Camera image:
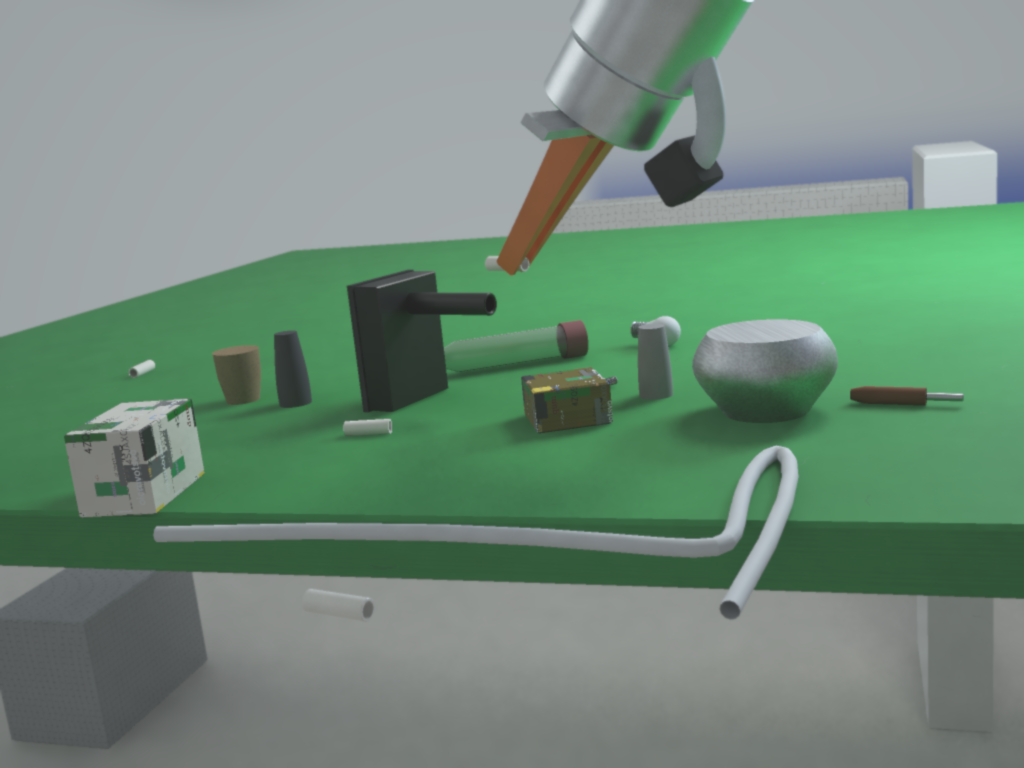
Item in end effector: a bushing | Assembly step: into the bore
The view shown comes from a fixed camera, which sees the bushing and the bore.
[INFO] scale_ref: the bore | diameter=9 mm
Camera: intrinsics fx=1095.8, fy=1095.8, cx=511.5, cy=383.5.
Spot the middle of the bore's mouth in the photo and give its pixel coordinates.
(490, 304)

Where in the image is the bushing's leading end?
(489, 263)

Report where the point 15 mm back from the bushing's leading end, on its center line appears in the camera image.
(510, 264)

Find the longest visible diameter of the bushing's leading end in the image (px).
14

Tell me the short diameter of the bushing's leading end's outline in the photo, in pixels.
9

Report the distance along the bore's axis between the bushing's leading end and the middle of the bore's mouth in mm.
2.0 mm

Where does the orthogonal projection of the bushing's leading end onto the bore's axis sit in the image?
(493, 304)

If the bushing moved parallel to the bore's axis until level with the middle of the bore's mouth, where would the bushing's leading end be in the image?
(486, 263)

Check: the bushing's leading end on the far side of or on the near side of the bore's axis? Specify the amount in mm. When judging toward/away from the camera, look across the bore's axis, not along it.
3.9 mm to the near side

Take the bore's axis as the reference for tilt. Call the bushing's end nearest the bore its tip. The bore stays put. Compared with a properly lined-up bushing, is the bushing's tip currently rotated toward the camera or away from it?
The tip is rotated 6° away from the camera.
